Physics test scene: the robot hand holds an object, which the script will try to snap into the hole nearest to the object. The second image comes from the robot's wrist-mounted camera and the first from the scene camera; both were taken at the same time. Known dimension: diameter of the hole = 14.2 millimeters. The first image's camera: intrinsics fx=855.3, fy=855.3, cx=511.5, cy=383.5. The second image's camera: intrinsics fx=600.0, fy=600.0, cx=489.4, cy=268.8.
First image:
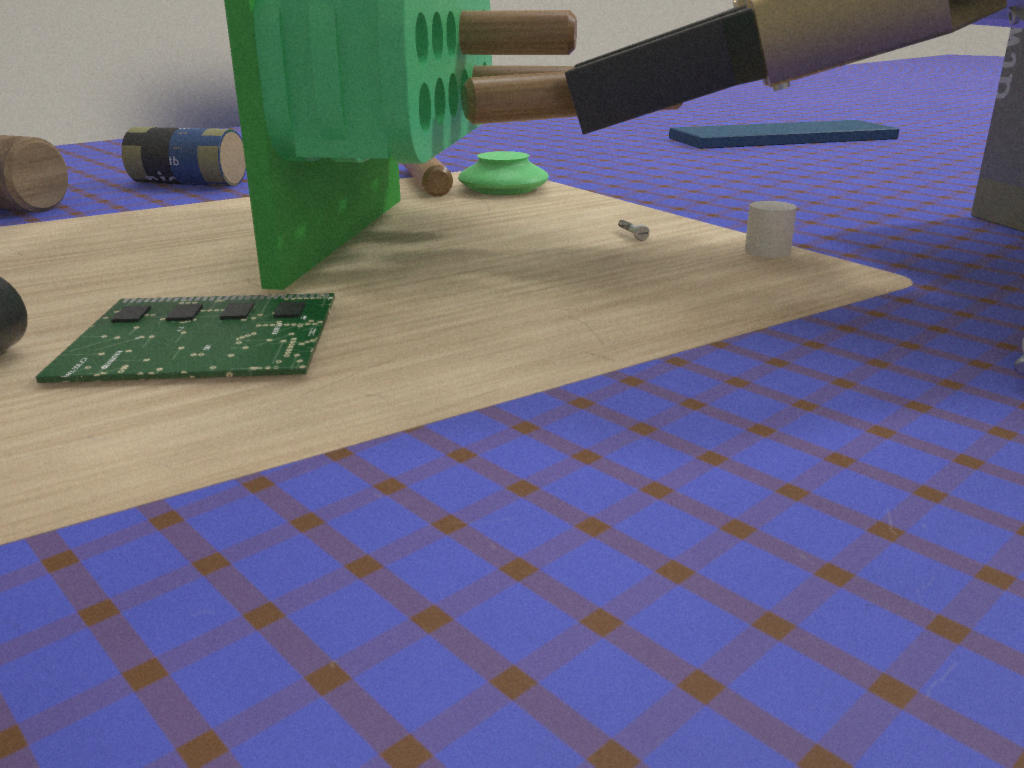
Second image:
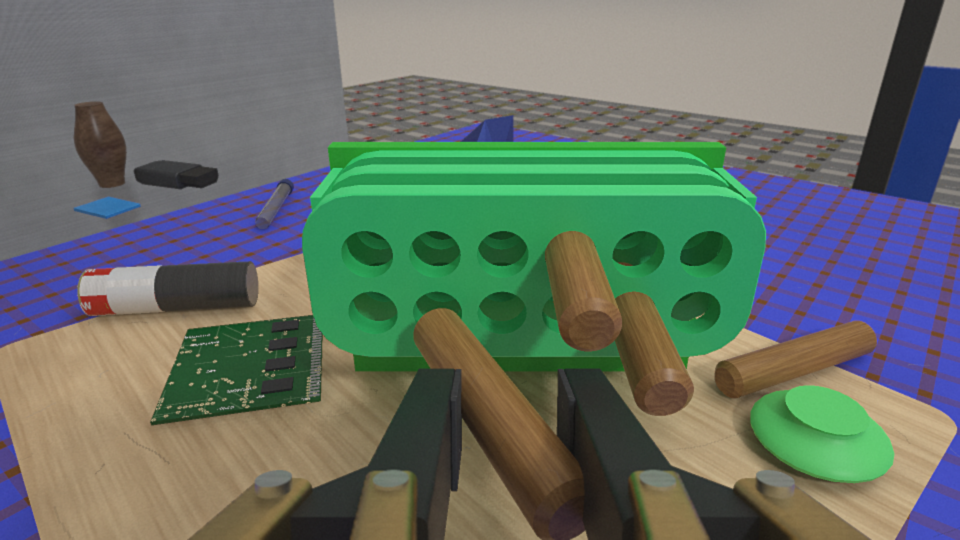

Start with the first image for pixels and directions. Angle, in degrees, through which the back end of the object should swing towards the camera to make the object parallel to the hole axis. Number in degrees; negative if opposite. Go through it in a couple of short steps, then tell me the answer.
If it were straight, the object would be seen about 78° from end-on
It's seen about 102° from end-on
Its back end leans 102 - 78 = 24° away from the camera, so its leading end points towards the camera
Answer: +24

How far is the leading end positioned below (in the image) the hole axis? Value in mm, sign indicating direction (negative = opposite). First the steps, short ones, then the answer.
Leading end at [465, 101], hole at [440, 101]
Gap along the axis ≈ 7.9 mm
Pushed straight in, it lands at [440, 101]
Its miss has a component of 0.0 px up in the image
Scale that way ≈ 3.4 px/mm
Offset = 0.0 / 3.4 = 0.0 mm
Answer: 0.0

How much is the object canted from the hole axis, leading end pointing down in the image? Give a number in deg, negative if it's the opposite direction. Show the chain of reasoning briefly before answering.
Leading end at [465, 101]
30 mm back along its center line: [557, 95]
If it were straight, that would be at [561, 102]
The difference has a component of 7.7 px up in the image
At about 3.4 px/mm, that's 7.7 / 3.4 = 2.3 mm
Its back end leans asin(2.3 / 30) = 4° that way, so its leading end points down in the image
Answer: +4
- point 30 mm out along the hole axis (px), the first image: [535, 102]
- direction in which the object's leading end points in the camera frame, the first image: [-0.97, 0.14, -0.22]
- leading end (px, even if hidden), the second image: [435, 327]
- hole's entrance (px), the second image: [437, 313]
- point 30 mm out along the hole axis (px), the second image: [428, 376]
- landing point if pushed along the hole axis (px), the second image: [437, 313]
